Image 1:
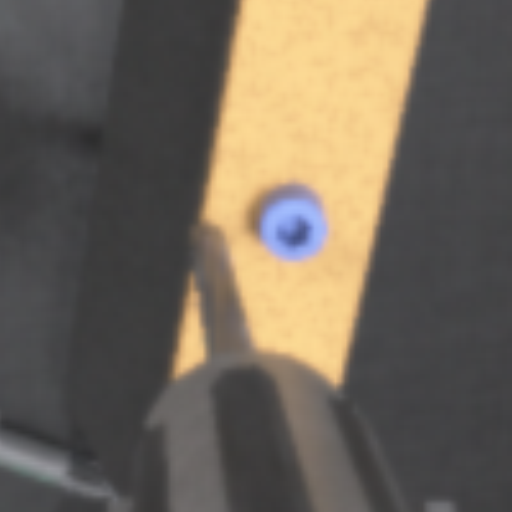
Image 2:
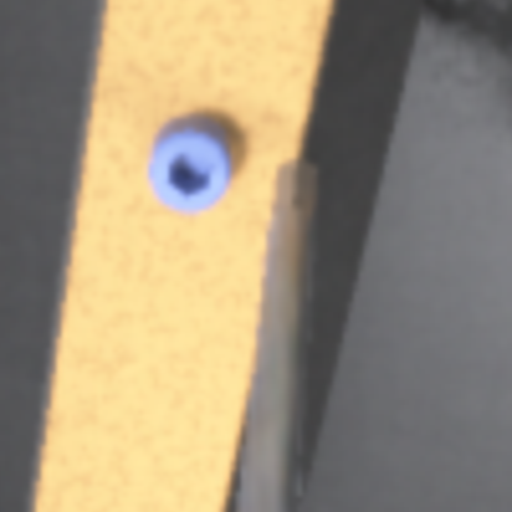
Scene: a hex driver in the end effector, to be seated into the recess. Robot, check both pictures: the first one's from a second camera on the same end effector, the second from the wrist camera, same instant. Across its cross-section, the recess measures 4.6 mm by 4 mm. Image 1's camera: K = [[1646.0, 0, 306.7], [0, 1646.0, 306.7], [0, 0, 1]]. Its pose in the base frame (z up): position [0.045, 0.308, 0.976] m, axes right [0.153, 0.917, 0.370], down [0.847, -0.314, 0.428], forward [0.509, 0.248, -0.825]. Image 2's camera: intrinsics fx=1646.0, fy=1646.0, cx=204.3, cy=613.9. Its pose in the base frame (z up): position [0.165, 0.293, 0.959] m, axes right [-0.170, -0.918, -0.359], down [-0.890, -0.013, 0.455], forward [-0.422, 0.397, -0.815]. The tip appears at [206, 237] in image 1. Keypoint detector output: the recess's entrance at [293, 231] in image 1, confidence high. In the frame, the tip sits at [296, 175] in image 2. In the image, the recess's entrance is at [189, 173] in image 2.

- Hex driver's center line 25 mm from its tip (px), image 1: [216, 283]
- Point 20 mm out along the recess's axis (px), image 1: [297, 297]
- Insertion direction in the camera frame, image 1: [-0.03, -0.40, 0.92]
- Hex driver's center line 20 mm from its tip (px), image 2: [286, 288]
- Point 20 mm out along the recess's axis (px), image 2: [184, 248]
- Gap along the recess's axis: 0.0014 m
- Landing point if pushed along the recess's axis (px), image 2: [295, 171]
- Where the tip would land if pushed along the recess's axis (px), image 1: [207, 233]
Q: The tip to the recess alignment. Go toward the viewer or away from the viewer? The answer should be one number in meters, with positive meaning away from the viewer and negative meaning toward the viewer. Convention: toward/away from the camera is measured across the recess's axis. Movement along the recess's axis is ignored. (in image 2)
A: 0.0000
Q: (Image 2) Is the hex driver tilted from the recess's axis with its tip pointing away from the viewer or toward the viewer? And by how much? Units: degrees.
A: 9.8° toward
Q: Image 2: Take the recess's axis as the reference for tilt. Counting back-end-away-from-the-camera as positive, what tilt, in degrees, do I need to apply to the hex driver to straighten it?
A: -9.8 degrees
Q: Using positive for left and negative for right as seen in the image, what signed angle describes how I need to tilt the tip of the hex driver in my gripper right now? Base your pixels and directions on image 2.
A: 4.2°
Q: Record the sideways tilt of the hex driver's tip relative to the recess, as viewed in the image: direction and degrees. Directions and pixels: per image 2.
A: Right, 4.2°
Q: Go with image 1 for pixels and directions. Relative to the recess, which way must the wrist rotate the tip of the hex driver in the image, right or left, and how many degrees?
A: Right, 3.8 degrees
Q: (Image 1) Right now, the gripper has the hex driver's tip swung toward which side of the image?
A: Left
